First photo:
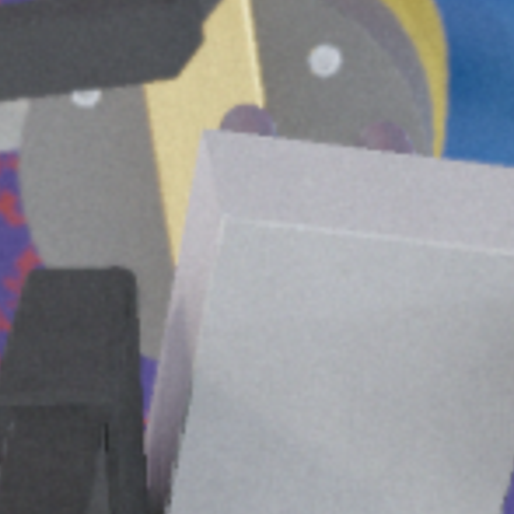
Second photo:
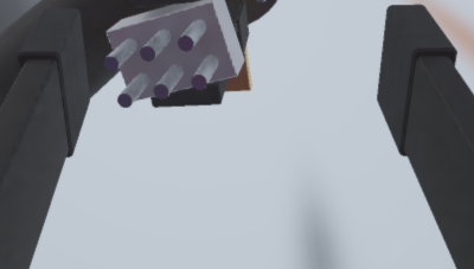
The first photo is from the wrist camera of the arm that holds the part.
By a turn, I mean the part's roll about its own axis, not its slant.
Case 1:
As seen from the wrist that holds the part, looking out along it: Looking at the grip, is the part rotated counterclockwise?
No
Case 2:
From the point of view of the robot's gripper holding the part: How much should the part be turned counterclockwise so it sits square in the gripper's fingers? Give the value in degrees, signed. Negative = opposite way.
12
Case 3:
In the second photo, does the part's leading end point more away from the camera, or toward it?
Toward
